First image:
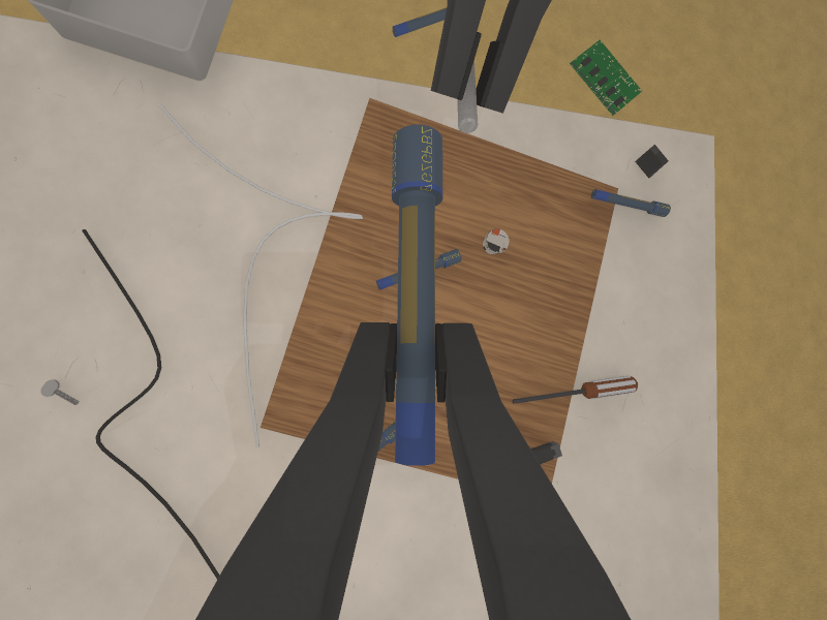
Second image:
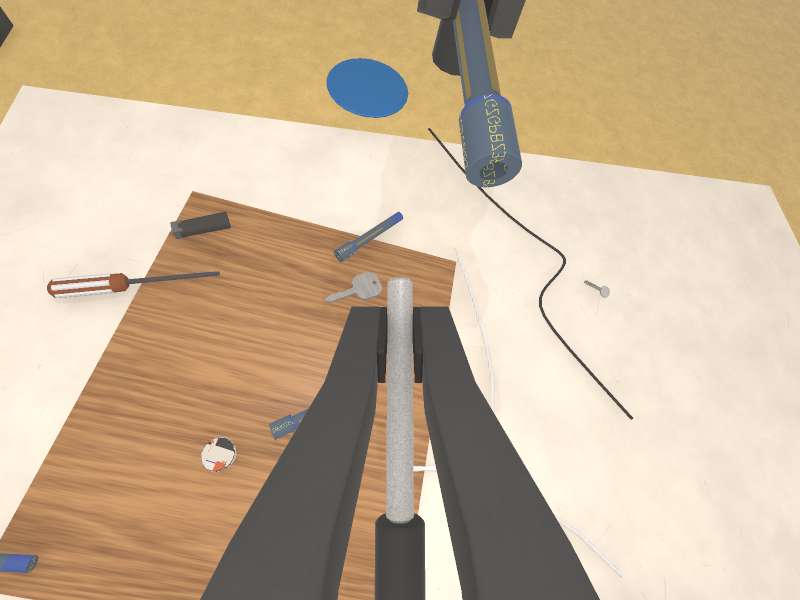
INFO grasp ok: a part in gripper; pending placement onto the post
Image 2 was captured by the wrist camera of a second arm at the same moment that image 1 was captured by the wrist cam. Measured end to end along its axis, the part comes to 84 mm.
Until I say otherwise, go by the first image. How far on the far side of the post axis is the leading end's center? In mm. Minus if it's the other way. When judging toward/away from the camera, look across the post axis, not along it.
-22.1
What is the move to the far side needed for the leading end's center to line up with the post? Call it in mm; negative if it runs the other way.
22.1
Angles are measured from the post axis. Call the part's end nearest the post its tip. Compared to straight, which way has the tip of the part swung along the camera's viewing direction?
Toward the camera
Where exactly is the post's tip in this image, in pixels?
(468,127)
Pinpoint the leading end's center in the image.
(417,139)
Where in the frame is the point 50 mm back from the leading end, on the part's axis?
(416,319)
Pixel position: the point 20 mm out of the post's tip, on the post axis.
(470,176)
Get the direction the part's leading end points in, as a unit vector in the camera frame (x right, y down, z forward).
[0.01, -0.98, 0.18]
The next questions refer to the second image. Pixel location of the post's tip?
(400,279)
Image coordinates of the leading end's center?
(493,171)
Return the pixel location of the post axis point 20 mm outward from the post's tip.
(400,210)
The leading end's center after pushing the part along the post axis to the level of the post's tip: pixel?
(498,266)
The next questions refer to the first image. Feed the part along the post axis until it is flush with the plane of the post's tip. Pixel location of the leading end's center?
(418,73)
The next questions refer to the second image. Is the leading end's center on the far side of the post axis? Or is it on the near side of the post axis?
near side
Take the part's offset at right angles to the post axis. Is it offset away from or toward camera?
Toward
